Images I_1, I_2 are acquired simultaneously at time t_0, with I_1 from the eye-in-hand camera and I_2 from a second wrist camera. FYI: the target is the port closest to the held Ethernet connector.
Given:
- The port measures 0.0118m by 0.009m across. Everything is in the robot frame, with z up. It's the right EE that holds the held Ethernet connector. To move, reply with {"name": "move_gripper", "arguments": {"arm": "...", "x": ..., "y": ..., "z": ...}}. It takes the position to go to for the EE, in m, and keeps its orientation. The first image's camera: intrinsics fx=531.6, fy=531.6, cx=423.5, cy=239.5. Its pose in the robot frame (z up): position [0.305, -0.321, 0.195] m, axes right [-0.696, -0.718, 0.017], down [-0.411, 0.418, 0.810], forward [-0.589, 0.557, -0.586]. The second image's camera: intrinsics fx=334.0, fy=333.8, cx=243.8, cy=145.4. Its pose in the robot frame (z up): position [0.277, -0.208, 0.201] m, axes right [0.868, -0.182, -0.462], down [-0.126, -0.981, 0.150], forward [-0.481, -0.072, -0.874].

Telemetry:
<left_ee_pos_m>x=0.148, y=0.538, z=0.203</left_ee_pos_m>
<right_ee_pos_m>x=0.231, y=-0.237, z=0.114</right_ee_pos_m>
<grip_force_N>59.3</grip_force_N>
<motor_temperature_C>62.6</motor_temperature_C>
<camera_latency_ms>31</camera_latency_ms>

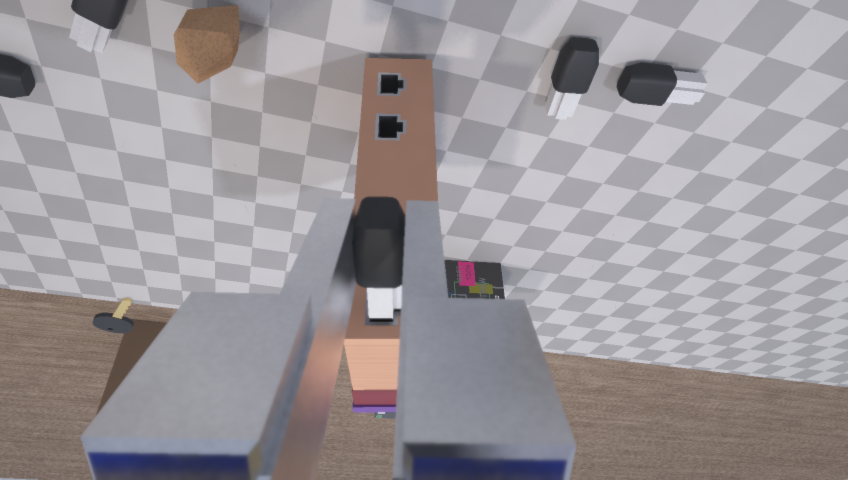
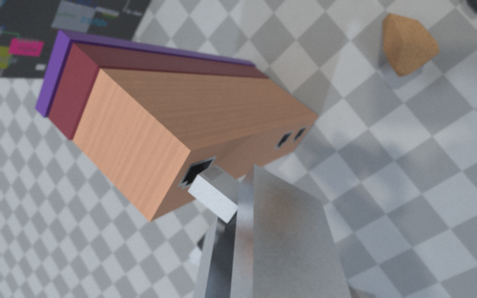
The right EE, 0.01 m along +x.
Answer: {"name": "move_gripper", "arguments": {"arm": "right", "x": 0.241, "y": -0.237, "z": 0.114}}
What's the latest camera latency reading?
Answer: 31 ms
